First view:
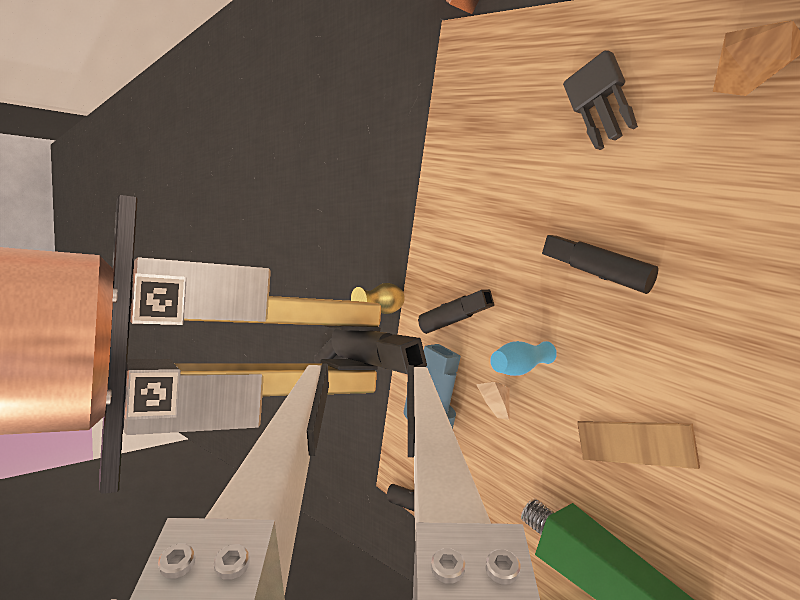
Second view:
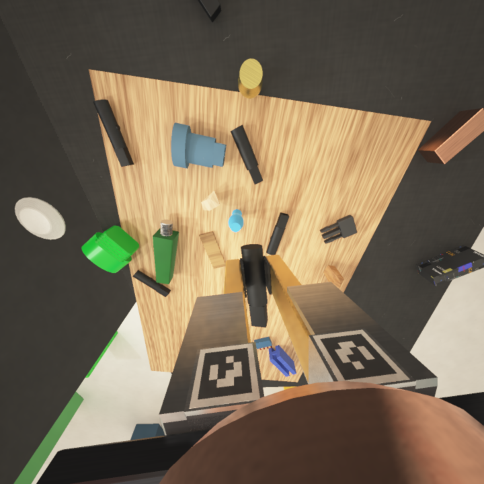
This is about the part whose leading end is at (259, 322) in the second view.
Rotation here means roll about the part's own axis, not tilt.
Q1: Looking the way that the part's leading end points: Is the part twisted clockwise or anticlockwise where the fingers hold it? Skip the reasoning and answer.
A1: Clockwise
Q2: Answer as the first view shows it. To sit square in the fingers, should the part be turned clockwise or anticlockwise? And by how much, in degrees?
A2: Clockwise, 19.5 deg
